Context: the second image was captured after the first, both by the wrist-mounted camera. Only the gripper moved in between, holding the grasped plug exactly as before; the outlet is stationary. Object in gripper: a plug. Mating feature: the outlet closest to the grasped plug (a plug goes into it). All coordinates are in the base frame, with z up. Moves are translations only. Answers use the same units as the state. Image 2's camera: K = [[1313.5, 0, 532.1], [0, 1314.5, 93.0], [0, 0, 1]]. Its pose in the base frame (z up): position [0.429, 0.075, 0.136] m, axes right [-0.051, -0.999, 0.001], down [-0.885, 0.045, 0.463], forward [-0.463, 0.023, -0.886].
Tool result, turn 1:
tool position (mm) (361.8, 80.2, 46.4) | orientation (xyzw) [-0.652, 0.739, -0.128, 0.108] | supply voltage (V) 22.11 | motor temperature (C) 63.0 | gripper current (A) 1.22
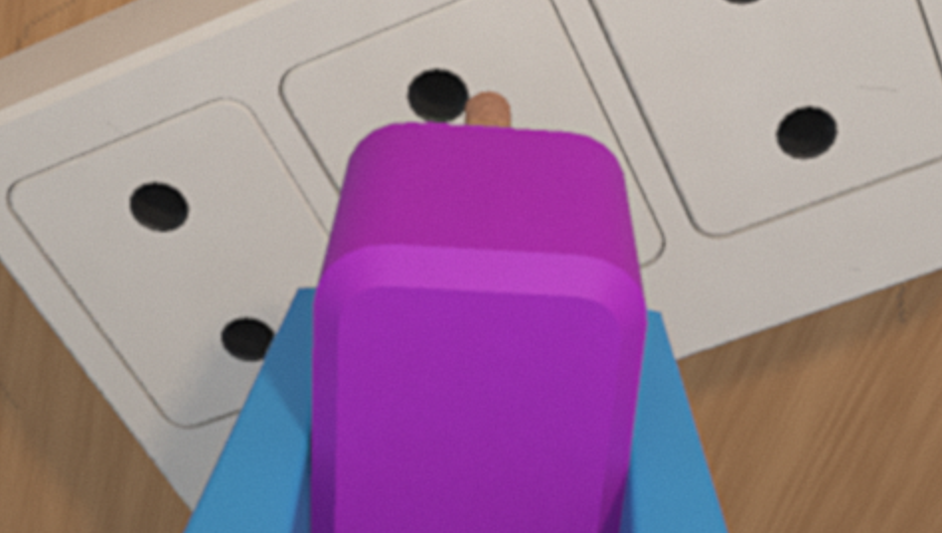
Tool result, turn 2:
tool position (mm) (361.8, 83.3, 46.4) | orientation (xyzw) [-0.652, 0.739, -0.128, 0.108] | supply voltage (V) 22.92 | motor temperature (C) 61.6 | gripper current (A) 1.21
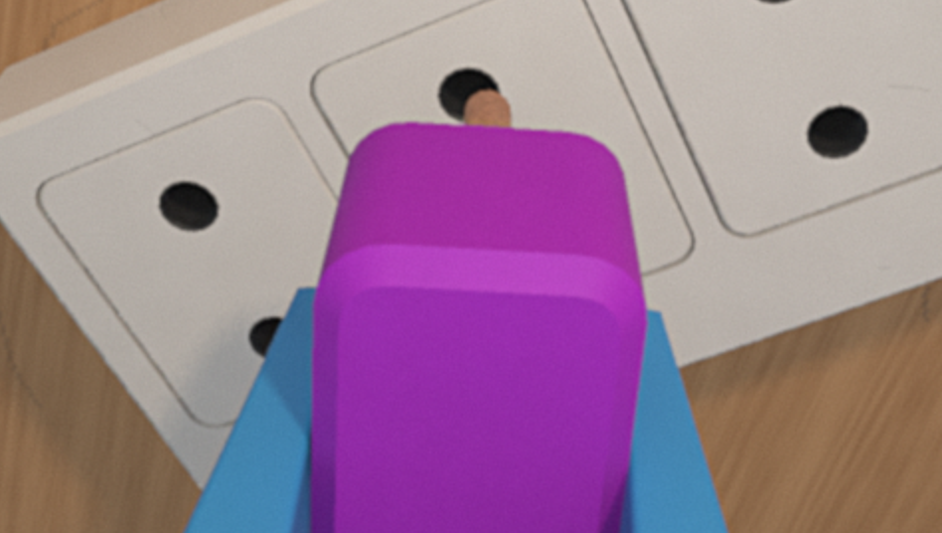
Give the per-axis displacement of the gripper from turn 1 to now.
(0.0, 3.1, 0.0)
